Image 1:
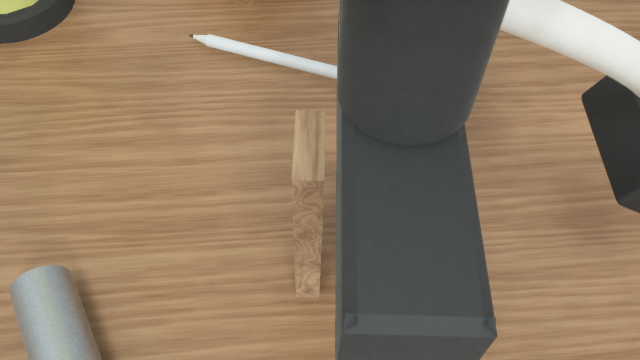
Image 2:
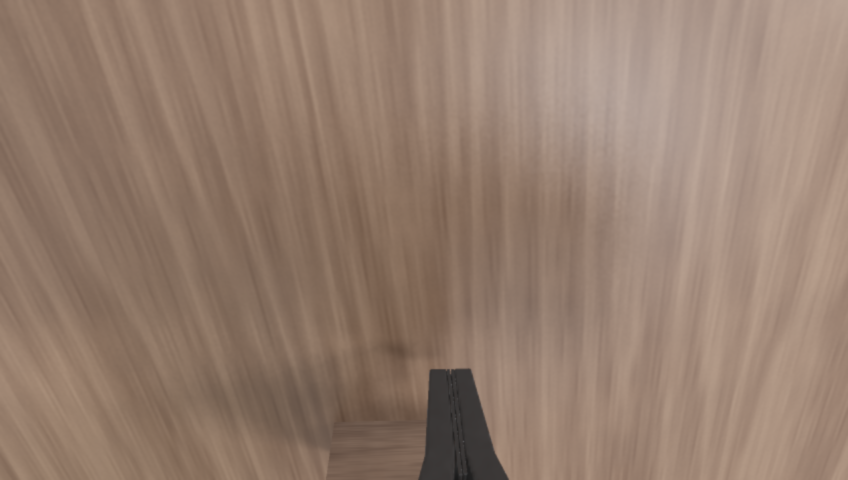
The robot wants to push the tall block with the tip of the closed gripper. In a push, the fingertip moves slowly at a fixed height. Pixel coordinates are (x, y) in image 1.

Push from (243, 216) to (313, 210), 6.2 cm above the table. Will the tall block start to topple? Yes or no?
Yes
